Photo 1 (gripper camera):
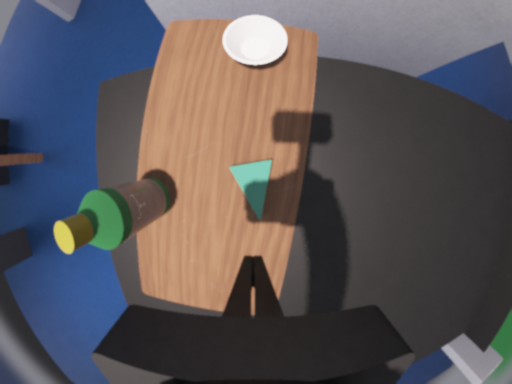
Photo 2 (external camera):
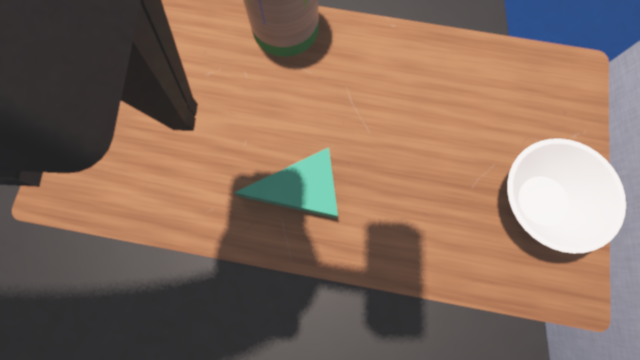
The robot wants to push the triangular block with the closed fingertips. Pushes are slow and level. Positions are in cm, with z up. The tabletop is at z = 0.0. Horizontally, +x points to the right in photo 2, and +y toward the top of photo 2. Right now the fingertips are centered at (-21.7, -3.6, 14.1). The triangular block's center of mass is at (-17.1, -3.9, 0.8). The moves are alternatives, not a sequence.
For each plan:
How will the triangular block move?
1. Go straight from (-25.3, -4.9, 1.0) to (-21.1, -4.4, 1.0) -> It slides along with almost no turn.
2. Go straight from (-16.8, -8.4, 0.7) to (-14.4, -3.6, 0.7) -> It slides, and turns counterclockwise by about 45° (seen from above).
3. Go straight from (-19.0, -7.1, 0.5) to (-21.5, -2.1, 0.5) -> It slides, and turns clockwise by about 35° (seen from above).
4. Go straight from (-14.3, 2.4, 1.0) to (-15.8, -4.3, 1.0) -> It slides, and turns clockwise by about 45° (seen from above).
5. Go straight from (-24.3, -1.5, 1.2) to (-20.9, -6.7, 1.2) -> It slides, and turns counterclockwise by about 35° (seen from above).
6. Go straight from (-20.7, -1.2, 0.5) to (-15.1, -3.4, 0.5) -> It slides, and turns clockwise by about 25° (seen from above).
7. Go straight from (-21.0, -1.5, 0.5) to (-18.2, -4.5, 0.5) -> It slides, and turns counterclockwise by about 35° (seen from above).
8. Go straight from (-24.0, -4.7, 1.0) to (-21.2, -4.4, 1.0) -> It slides along with almost no turn.
